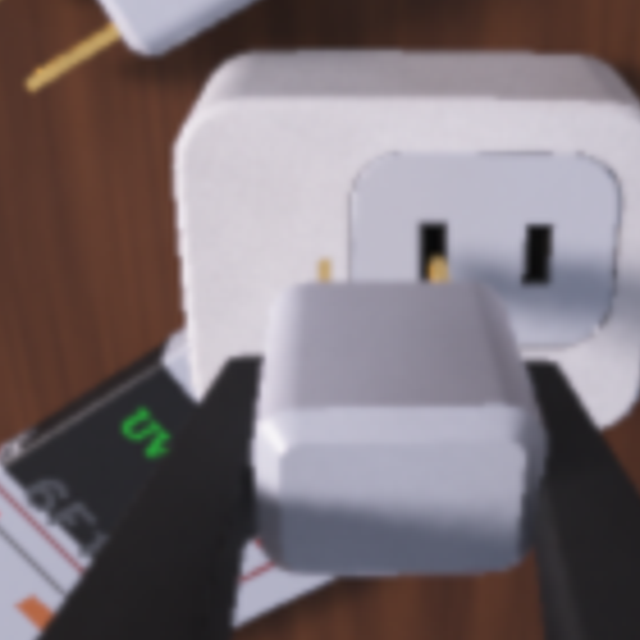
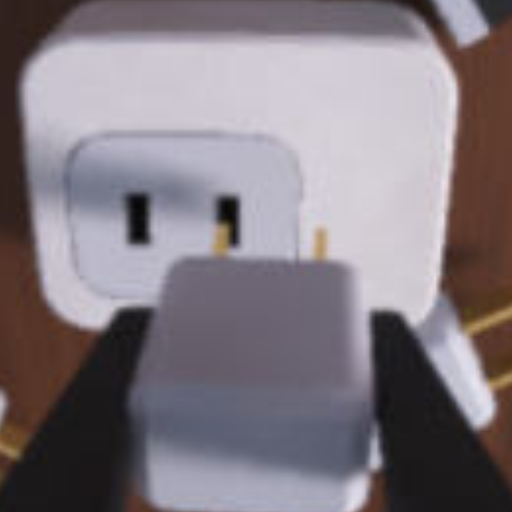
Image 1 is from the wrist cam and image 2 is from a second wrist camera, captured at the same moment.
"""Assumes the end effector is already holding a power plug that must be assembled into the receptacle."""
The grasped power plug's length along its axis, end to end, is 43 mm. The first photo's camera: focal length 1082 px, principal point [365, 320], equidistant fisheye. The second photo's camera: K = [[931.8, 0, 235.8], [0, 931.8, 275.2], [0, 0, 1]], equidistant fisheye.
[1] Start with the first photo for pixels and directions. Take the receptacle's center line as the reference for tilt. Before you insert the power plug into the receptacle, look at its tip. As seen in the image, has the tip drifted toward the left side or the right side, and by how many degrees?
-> The left side, 2.1 degrees
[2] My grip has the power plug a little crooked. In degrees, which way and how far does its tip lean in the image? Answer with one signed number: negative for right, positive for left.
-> 2.1°
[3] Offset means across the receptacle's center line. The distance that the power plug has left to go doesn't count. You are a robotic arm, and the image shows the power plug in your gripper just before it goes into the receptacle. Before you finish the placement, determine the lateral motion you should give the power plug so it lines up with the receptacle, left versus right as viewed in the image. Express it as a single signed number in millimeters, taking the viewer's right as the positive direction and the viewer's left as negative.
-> +12.4 mm
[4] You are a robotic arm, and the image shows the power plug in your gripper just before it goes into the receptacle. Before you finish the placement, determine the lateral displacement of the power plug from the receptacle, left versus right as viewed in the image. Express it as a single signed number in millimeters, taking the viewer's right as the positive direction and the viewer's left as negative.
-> -12.4 mm
